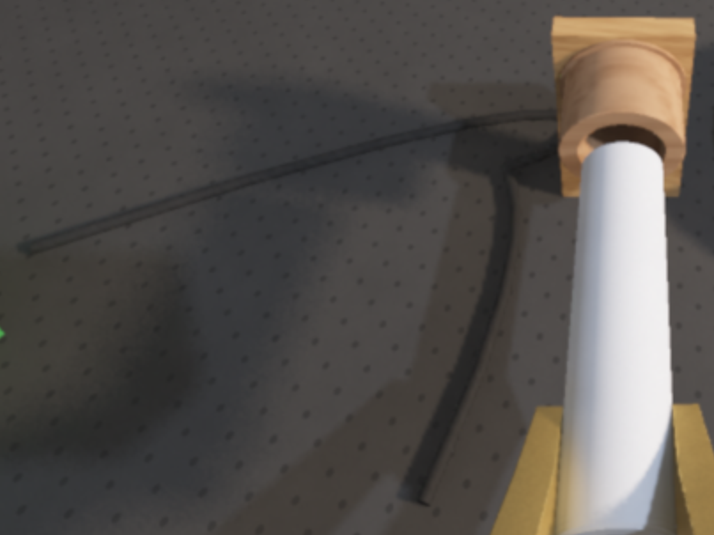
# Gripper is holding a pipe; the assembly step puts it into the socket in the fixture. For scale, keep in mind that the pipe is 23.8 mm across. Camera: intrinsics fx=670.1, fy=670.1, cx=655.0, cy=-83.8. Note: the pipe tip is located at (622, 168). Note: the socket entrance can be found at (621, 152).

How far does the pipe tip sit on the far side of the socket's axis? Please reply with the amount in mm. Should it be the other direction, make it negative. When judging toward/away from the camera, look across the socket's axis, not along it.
-5
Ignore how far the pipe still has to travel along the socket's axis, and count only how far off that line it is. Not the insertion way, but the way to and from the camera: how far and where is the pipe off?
5 mm too close to the camera
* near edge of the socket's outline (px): (622, 127)
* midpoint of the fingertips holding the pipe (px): (617, 436)
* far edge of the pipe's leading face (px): (621, 192)
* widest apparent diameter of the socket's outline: 78 px
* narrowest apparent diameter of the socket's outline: 47 px
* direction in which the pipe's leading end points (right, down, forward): [-0.03, -0.56, 0.83]
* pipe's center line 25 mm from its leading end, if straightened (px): (620, 251)
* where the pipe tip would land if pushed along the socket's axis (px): (622, 142)
